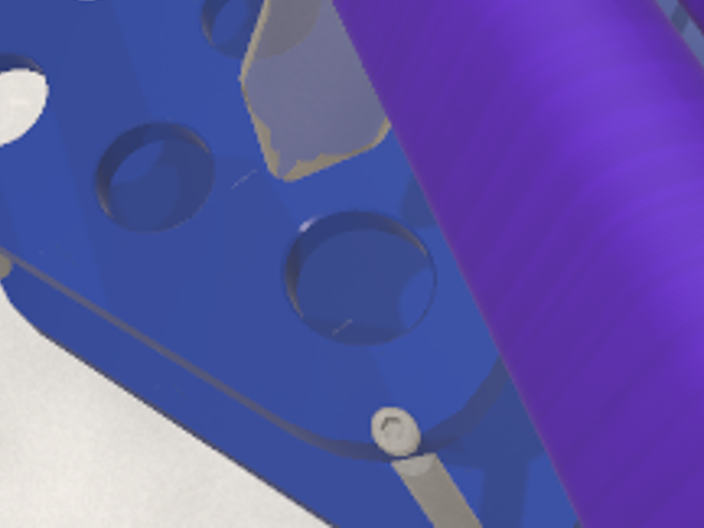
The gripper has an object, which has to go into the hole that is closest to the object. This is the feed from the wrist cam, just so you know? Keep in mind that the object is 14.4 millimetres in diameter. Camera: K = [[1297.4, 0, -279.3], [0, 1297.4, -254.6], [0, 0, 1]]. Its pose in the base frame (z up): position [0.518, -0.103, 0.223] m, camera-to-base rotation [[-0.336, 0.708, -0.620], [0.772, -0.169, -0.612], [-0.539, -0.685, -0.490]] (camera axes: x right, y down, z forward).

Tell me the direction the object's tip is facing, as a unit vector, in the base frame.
[0.14, -0.49, -0.86]
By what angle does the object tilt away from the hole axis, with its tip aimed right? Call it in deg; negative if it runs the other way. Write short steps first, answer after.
Tip at [284, 166]
20 mm back along its center line: [333, 49]
If it were straight, that would be at [219, 60]
The difference has a component of 102.9 px right
At about 10.43 px/mm, that's 102.9 / 10.43 = 9.9 mm
Its top leans asin(9.9 / 20) = 30° that way, so its tip points left
Final answer: -30
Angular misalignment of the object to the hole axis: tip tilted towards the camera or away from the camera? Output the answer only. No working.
away
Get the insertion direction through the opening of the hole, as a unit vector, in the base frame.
[0.00, 0.00, -1.00]
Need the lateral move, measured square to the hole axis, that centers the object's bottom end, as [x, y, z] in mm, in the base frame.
[-7.9, -4.3, 0.0]
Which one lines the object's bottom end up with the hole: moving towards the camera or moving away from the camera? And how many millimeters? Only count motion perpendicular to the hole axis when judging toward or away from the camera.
9.0 mm away
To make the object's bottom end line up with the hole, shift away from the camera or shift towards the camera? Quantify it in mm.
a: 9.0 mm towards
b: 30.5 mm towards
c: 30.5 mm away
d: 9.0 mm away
d
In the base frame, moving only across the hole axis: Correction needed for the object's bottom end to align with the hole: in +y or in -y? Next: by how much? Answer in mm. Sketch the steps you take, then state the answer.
Move right ≈ 0.5 mm, along [-0.52, 0.85, 0.00]
Move away from the camera ≈ 9.0 mm, along [-0.85, -0.52, 0.00]
y: 0.5 × 0.85 + 9.0 × -0.52 = -4.3 mm
Final answer: 4.3 mm -y
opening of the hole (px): [355, 273]
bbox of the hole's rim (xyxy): [284, 209, 432, 342]
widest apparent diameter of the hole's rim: 149 px
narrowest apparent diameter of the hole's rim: 132 px
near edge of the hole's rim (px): [394, 335]
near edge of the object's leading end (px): [292, 180]
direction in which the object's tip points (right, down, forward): [0.04, 0.77, 0.63]
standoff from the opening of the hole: 40.0 mm
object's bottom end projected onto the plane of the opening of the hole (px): [390, 338]
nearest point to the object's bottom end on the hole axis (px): [250, 101]
